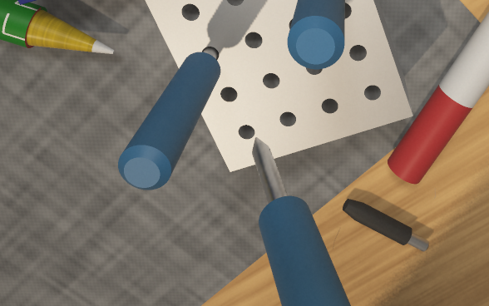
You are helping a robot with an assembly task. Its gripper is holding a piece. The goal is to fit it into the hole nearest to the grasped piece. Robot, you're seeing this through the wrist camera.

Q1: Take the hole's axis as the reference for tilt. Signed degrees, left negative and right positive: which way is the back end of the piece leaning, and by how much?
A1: +17°
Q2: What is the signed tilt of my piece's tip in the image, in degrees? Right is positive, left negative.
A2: -17°
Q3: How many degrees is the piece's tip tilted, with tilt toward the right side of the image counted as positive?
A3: -17°
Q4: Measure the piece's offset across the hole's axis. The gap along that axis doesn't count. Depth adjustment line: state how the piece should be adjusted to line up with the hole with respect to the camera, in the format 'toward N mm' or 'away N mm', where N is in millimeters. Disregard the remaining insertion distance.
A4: toward 1 mm
